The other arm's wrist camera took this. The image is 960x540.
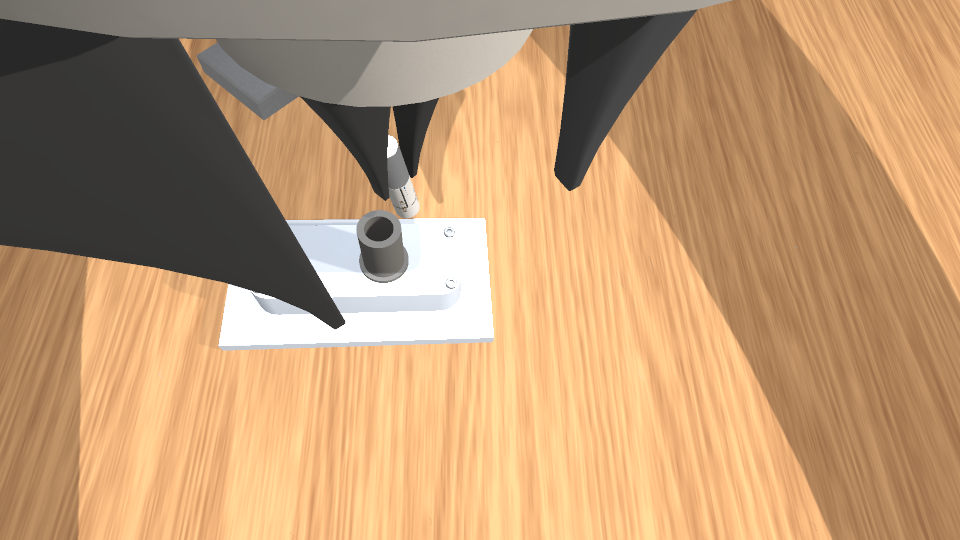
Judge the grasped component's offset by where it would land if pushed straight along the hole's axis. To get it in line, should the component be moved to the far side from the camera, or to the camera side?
To the camera side, 3.5 mm.

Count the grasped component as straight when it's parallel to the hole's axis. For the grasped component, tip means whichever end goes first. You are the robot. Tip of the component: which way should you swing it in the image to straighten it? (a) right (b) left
b

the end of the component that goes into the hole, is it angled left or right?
right

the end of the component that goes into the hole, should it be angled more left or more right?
left

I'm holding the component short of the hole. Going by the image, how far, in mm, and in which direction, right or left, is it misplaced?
13.2 mm, right

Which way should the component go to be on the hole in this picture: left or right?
left

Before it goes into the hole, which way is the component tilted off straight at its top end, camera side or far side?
Camera side
